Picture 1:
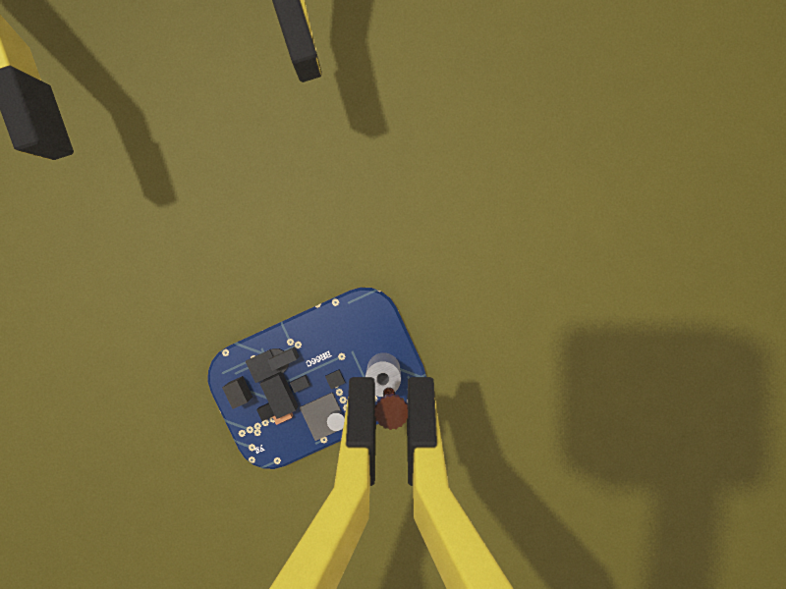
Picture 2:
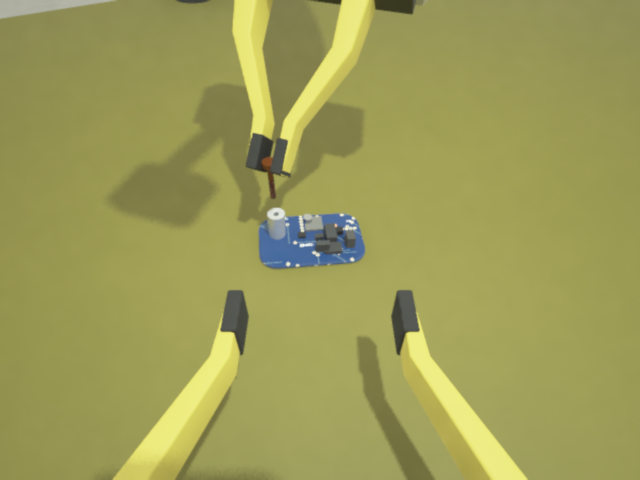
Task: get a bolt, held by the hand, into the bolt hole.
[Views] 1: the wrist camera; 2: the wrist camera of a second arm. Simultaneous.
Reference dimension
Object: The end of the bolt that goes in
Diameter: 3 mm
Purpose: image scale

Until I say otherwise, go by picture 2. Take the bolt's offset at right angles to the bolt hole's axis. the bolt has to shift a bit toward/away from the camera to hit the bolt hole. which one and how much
toward, 2.0 mm

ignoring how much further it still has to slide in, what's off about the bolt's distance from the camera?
it's too far

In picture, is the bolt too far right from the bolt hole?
No

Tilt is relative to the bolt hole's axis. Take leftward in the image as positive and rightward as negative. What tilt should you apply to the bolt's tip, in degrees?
2°

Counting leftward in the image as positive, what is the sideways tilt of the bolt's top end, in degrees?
2°
